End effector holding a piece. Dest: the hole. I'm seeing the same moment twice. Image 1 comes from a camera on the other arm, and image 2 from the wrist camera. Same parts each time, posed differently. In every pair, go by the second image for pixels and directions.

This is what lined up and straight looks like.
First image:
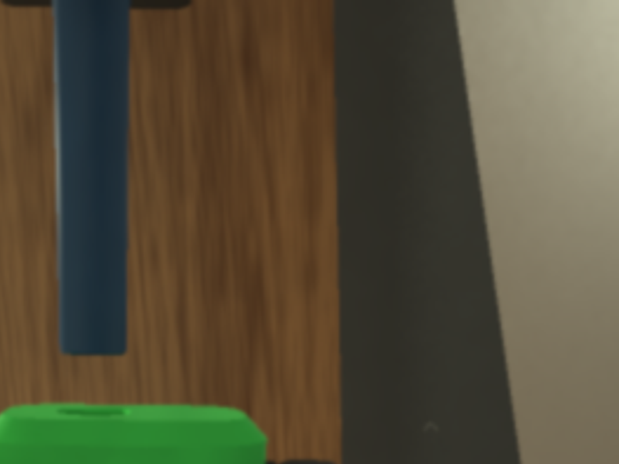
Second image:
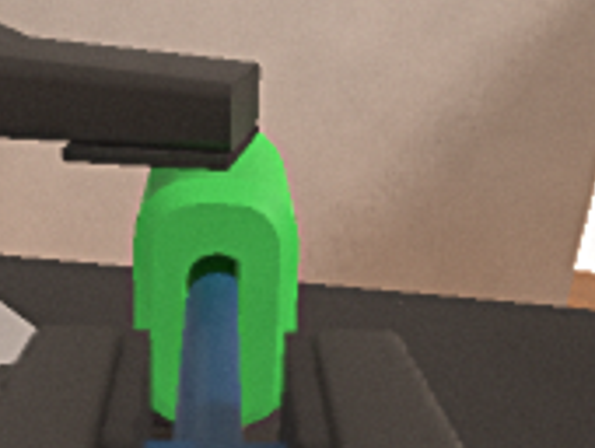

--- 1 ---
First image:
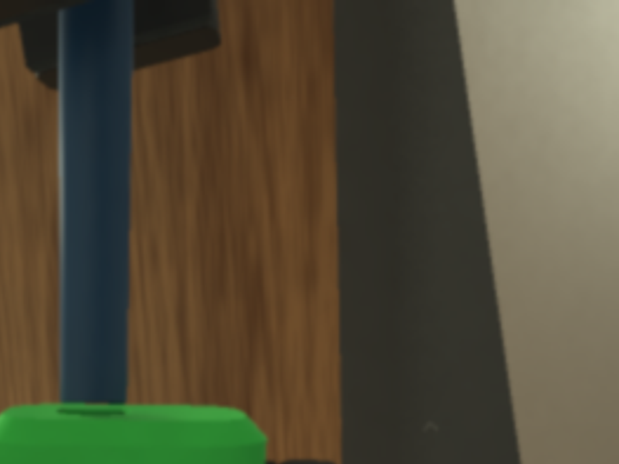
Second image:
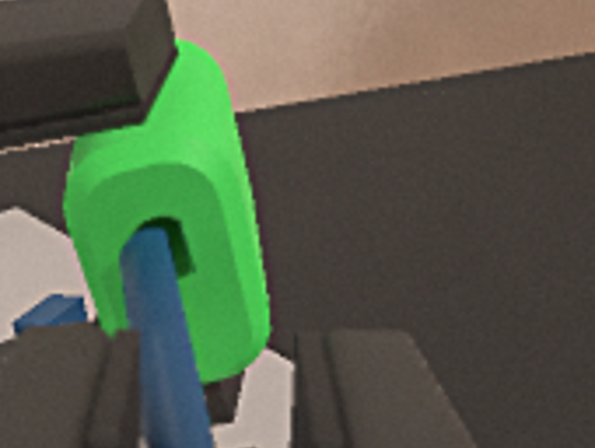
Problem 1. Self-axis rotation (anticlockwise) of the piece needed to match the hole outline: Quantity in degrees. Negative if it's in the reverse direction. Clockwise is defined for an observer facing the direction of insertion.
2
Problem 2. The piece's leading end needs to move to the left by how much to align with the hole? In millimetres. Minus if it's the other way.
-1
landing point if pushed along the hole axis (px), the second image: (152, 255)
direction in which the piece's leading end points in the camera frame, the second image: [-0.14, -0.60, 0.79]
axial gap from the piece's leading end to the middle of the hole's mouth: 1 mm
